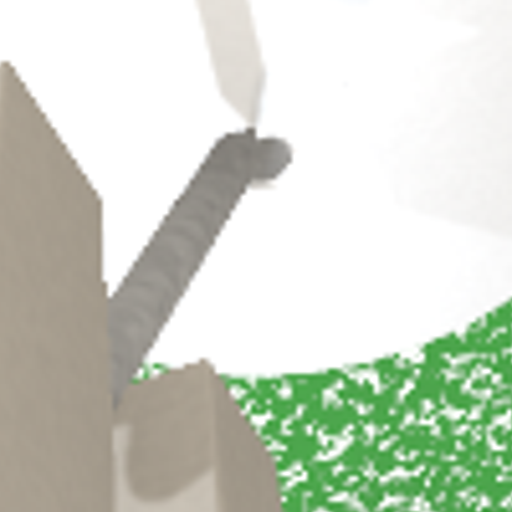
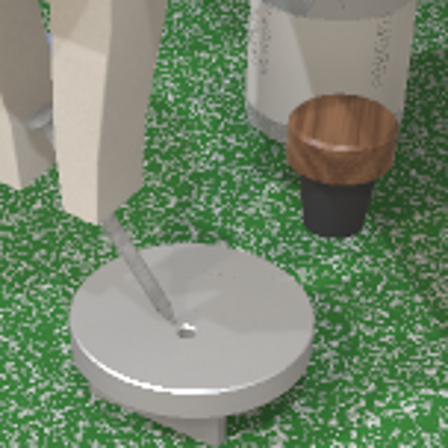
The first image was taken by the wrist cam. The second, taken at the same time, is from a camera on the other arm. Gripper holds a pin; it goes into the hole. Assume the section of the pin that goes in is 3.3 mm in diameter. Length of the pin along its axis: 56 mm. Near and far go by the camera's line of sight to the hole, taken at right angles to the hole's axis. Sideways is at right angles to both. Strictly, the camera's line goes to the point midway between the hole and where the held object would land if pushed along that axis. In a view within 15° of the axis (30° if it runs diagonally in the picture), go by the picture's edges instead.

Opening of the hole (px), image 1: (267,163)

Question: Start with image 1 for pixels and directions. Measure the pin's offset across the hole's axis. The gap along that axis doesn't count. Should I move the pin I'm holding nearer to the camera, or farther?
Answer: I should move it farther.

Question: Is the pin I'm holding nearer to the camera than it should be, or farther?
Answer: It's nearer than it should be.
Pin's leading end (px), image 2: (175,324)
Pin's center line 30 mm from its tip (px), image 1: (134,316)
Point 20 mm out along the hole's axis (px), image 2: (188,254)
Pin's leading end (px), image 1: (252,131)
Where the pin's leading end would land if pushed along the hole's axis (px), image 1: (251,129)
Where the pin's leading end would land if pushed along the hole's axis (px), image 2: (174,325)

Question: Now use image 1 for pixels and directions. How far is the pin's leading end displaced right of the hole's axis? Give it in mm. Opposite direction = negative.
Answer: -0.2

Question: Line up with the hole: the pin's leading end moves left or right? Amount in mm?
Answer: Right, 0.2 mm
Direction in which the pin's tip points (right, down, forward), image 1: [0.32, -0.46, 0.83]

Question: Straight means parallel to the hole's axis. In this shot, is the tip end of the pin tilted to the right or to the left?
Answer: It's tilted to the right.

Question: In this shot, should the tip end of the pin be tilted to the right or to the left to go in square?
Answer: It should be tilted to the left.

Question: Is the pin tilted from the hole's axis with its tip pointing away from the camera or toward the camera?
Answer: Away

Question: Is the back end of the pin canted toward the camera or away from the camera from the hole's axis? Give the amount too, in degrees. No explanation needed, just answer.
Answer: Toward, 23 degrees
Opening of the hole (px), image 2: (186,332)

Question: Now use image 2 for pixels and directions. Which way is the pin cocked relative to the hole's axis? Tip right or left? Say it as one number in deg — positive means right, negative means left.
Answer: 29

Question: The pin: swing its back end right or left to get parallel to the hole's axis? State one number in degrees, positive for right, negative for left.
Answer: 29
